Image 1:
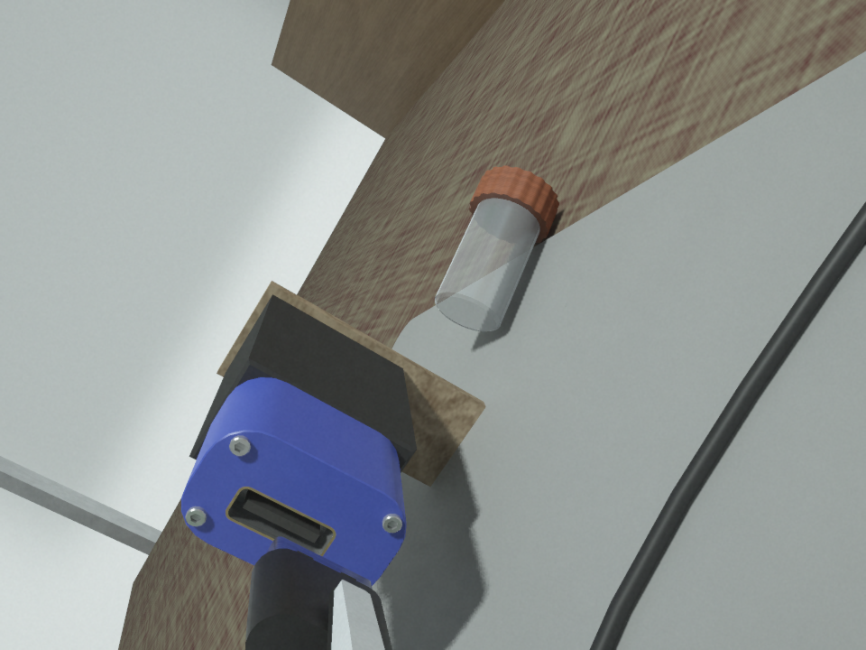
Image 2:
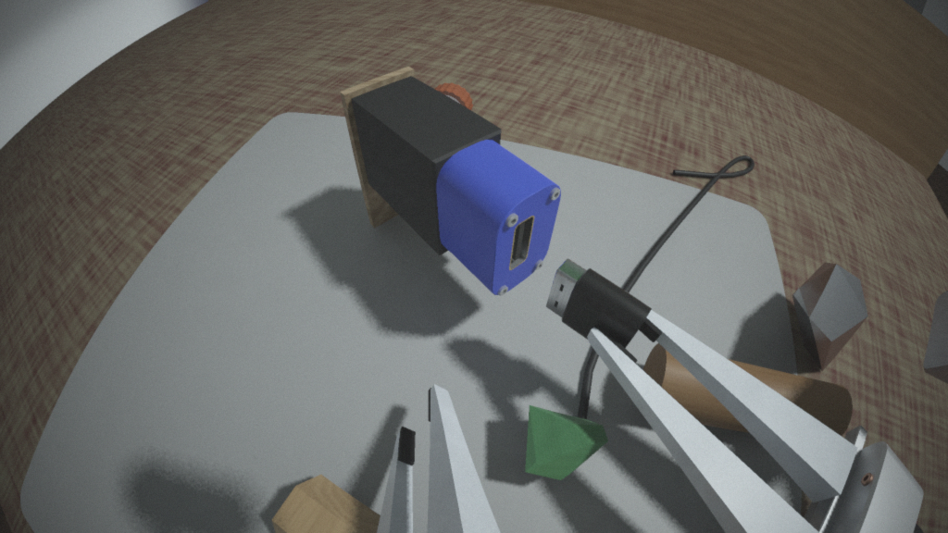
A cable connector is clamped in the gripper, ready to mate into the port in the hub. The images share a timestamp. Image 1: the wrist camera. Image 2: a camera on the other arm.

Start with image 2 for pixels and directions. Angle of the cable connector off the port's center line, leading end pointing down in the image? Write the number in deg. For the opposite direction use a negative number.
+8

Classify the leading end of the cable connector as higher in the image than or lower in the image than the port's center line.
lower

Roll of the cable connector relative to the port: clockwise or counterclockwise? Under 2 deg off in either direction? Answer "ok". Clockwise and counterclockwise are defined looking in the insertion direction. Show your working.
Across its leading end, its midline runs from x=550, y=290 to x=562, y=276
Matched to the port, that would run from x=550, y=290 to x=562, y=276
So it's rolled about 0°
Final answer: ok

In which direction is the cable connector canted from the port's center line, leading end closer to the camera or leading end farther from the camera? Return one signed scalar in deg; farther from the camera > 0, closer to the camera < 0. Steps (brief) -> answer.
If it were straight, the cable connector would be seen about 73° from end-on
It's seen about 78° from end-on
Its rear end leans 78 - 73 = 5° farther from the camera, so its leading end points closer to the camera
Final answer: -5

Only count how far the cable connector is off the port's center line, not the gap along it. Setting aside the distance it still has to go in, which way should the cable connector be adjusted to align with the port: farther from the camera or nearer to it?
Nearer

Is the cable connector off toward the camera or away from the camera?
away from the camera

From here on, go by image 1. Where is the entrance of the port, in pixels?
x=281, y=523

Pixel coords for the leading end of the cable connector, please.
x=316, y=573

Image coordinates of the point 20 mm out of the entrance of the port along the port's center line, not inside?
x=272, y=577

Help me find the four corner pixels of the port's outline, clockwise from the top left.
x=243, y=486, x=335, y=532, x=317, y=559, x=225, y=515

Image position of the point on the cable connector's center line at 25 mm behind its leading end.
x=321, y=639

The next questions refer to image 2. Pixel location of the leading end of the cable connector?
x=556, y=283

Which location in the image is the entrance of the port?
x=521, y=244

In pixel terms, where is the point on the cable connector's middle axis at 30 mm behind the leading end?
x=626, y=330

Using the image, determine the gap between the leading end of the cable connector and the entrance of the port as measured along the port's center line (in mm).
16.5 mm

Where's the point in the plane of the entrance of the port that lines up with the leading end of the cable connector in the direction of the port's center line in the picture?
x=524, y=255

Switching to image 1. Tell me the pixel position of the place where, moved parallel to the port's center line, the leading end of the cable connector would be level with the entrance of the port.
x=319, y=530
